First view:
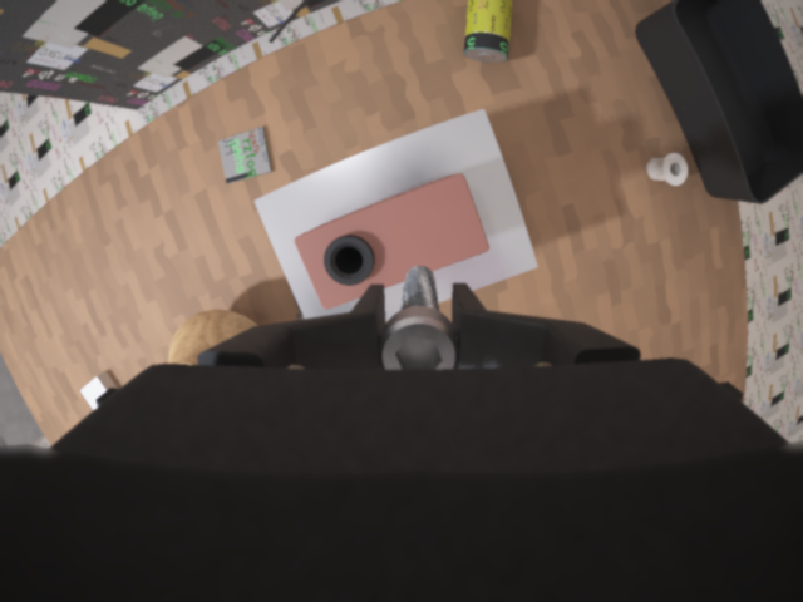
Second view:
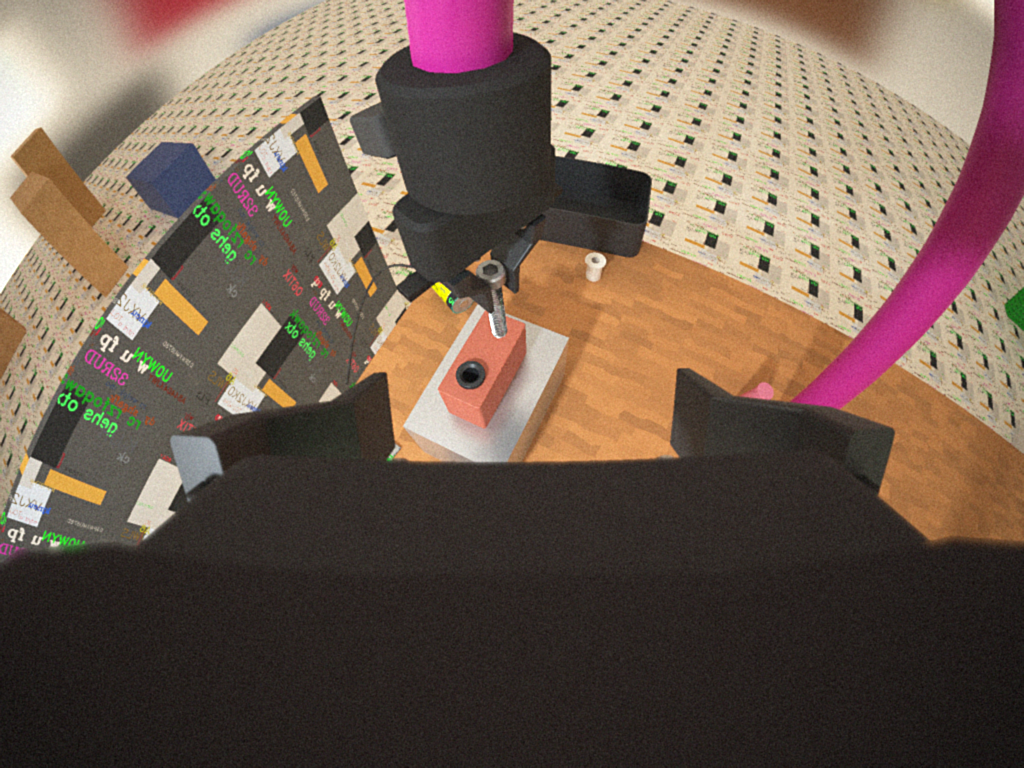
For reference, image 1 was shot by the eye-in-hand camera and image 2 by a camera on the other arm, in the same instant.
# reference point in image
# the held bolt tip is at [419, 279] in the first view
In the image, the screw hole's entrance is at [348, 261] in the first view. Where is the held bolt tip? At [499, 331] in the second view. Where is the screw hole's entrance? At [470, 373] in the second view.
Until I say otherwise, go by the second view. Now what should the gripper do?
Shift the held bolt 29.2 mm left and 15.5 mm closer to the camera. Then guide it straight in.
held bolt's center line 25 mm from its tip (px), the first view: [419, 297]
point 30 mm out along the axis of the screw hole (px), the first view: [335, 276]
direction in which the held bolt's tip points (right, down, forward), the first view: [0.05, -0.28, 0.96]
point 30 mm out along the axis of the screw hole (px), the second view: [464, 355]
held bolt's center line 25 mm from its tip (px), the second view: [496, 313]
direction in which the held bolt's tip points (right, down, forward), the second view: [0.06, 0.42, 0.91]
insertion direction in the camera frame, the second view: [0.05, 0.42, 0.91]
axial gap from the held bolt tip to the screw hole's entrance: 27.6 mm
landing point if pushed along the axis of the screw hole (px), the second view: [502, 349]
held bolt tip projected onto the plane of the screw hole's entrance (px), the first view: [419, 265]
